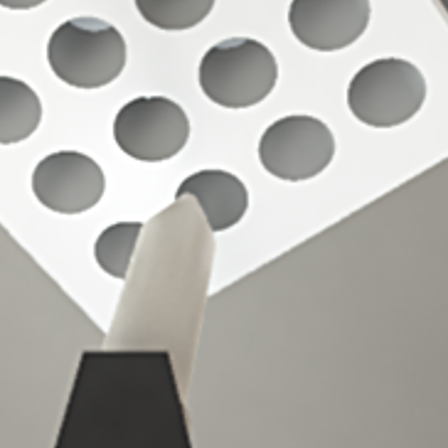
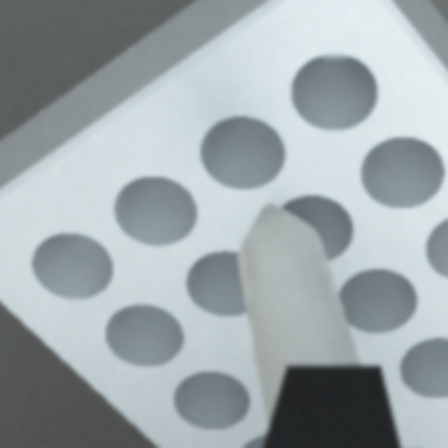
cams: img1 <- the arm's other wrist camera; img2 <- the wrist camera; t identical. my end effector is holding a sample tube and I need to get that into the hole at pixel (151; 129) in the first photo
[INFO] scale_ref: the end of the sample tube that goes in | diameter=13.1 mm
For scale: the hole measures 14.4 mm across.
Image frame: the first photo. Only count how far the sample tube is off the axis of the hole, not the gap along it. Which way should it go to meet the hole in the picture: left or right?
Left

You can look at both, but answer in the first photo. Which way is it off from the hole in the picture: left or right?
Right

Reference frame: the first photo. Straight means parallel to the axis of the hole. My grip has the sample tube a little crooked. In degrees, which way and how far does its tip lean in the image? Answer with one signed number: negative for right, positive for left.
-12°

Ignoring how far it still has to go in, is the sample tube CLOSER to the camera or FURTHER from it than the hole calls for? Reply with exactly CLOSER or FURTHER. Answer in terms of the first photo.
FURTHER

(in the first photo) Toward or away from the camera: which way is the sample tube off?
Away from the camera
